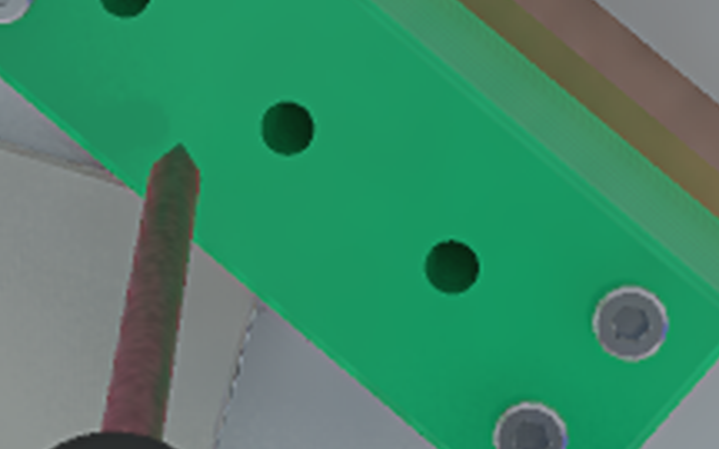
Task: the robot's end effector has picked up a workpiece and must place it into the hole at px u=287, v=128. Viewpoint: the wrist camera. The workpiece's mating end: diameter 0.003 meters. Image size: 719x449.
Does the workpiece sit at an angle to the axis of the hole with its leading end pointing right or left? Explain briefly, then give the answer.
Leading end at [180, 146]
30 mm back along its center line: [138, 396]
If it were straight, that would be at [55, 210]
The difference has a component of 73.4 px right
At about 20.14 px/mm, that's 73.4 / 20.14 = 3.6 mm
Its rear end leans asin(3.6 / 30) = 7° that way, so its leading end points left
So: Left
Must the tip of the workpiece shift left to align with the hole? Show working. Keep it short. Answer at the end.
Leading end at [180, 146], hole at [287, 128]
Gap along the axis ≈ 4.5 mm
Pushed straight in, it lands at [194, 139]
Its miss has a component of 92.7 px left
Scale that way ≈ 16.17 px/mm
Offset = 92.7 / 16.17 = 5.7 mm
So: No
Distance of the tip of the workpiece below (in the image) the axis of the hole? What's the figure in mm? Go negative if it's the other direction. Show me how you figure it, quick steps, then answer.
Leading end at [180, 146], hole at [287, 128]
Gap along the axis ≈ 4.5 mm
Pushed straight in, it lands at [194, 139]
Its miss has a component of 12.1 px down in the image
Scale that way ≈ 16.33 px/mm
Offset = 12.1 / 16.33 = 0.7 mm
So: 0.7
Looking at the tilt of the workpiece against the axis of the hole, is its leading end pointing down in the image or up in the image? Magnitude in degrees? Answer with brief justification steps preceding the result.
Leading end at [180, 146]
30 mm back along its center line: [138, 396]
If it were straight, that would be at [55, 210]
The difference has a component of 189.3 px down in the image
At about 20.38 px/mm, that's 189.3 / 20.38 = 9.3 mm
Its rear end leans asin(9.3 / 30) = 18° that way, so its leading end points up in the image
So: Up, 18°
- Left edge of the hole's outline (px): [260, 128]
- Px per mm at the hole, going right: 16.3
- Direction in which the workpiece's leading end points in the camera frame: [0.02, -0.40, 0.92]
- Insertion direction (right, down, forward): [0.15, -0.09, 0.98]
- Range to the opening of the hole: 15.9 cm
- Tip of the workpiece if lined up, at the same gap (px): [275, 135]
